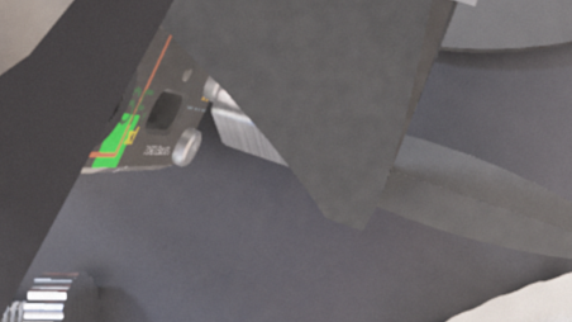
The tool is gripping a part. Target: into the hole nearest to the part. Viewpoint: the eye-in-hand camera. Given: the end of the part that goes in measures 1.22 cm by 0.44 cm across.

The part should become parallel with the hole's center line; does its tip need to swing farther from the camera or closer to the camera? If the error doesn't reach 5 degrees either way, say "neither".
Closer

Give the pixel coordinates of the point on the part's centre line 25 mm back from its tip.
[385, 171]

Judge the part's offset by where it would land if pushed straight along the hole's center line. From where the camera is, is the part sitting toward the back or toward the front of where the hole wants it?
front

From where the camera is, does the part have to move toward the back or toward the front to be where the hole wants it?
back

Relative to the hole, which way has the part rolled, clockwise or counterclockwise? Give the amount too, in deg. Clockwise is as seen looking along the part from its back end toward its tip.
26 degrees clockwise

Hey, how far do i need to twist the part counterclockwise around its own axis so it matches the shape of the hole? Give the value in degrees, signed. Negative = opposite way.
26

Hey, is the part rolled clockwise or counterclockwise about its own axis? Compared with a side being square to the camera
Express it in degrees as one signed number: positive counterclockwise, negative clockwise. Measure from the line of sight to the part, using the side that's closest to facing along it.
-24

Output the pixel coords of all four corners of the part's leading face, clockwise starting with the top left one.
[222, 83], [235, 123], [224, 146], [210, 107]

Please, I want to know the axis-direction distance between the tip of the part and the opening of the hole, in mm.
8.4

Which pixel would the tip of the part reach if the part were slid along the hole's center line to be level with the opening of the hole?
[172, 89]

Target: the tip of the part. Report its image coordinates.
[223, 116]

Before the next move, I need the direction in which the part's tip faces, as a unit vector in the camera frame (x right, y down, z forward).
[-0.93, -0.33, 0.13]

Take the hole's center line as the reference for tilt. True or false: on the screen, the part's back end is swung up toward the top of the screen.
True

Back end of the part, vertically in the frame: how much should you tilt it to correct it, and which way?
8°, down

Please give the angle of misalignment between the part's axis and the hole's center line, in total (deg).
10
